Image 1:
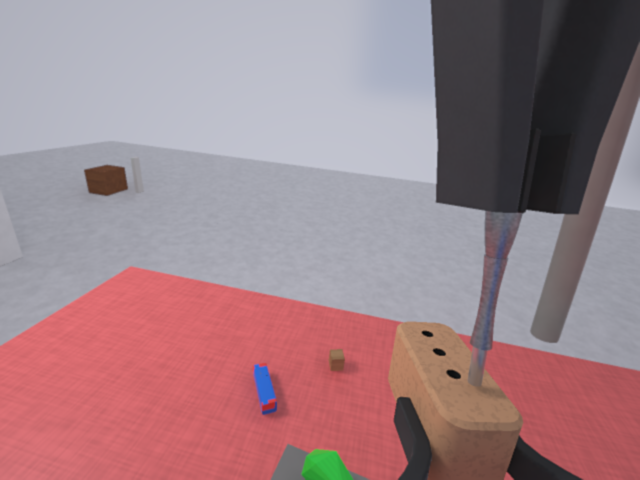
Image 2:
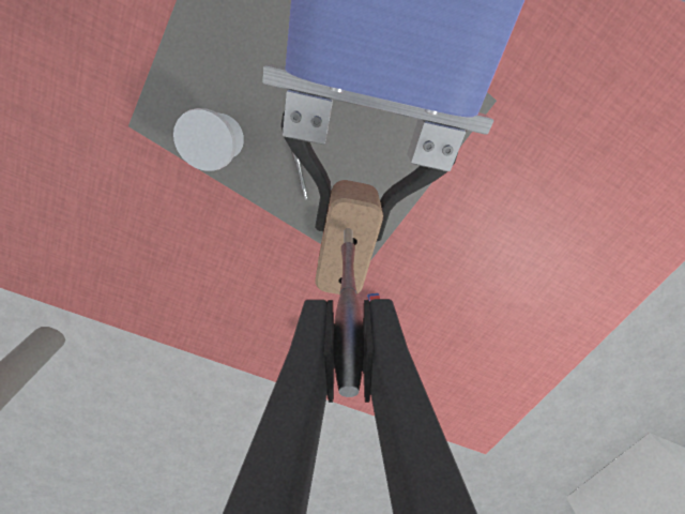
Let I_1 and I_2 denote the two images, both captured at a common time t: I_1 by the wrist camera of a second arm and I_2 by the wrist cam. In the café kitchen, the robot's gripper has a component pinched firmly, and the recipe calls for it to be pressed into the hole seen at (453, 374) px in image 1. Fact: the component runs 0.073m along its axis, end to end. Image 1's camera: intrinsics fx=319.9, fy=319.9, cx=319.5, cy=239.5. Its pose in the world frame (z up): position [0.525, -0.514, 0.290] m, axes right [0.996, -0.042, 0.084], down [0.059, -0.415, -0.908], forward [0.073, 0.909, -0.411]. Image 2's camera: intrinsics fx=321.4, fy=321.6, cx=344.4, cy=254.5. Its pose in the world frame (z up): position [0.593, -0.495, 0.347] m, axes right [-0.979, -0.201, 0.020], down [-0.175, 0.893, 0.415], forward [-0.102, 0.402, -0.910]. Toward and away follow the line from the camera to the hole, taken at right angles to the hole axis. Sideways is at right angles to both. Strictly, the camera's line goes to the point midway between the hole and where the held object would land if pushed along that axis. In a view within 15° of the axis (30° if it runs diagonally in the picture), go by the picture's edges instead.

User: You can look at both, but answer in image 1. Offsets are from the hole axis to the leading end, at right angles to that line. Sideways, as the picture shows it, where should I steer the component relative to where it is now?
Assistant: Further left

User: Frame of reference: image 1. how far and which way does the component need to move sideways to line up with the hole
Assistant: 5.9 mm left

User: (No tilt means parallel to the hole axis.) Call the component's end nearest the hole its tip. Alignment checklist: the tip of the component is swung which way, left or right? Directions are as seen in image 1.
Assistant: right

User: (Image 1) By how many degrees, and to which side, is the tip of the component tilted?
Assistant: 4° to the right

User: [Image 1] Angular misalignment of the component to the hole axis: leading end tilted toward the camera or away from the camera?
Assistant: Toward

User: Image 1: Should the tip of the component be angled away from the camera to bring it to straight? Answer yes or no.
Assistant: yes

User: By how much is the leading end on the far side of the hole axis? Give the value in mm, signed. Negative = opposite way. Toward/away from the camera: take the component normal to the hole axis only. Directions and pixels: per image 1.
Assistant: -2.7

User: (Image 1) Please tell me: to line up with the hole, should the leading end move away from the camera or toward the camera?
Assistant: Away
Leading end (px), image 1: [474, 382]
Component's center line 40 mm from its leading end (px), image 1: [497, 249]
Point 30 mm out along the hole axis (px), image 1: [475, 285]
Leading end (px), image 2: [348, 231]
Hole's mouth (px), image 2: [352, 241]
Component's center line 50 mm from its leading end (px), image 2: [348, 320]
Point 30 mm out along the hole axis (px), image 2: [353, 282]
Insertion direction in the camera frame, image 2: [0.01, -0.52, 0.85]
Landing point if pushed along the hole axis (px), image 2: [348, 229]
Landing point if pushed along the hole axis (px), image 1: [473, 387]
